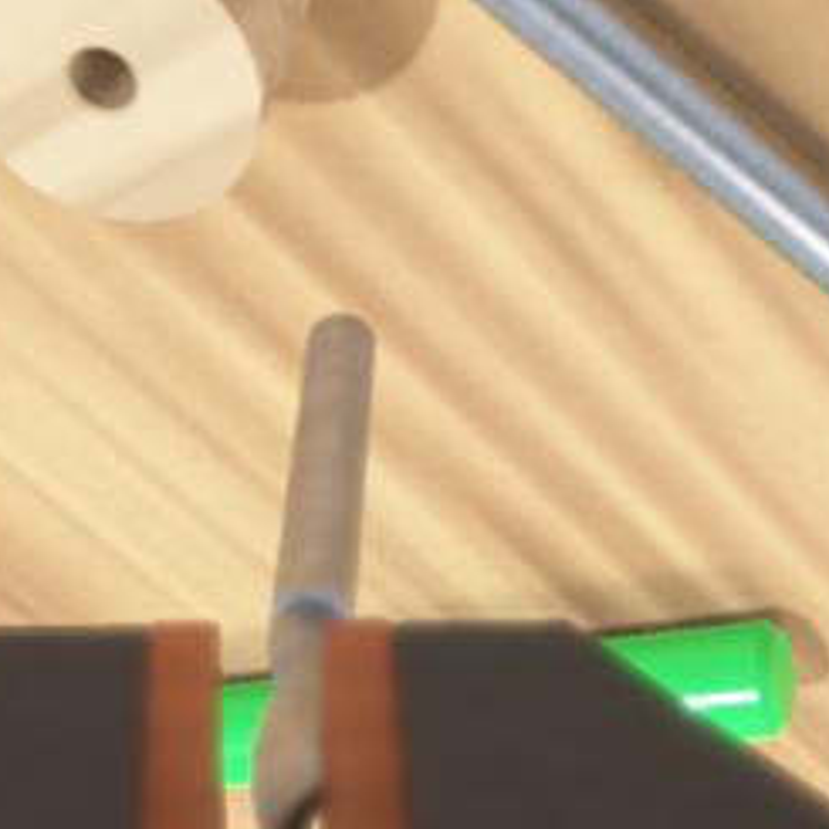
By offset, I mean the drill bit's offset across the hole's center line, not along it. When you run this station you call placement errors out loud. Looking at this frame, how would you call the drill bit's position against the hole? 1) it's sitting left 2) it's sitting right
2
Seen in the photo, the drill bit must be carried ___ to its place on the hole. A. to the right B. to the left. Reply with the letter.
B
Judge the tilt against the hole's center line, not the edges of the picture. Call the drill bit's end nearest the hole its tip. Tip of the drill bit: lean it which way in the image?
Right
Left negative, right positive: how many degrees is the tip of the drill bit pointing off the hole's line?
-3.4°
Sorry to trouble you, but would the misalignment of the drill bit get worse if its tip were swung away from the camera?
Yes
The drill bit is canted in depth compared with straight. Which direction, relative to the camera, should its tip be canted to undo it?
Toward the camera
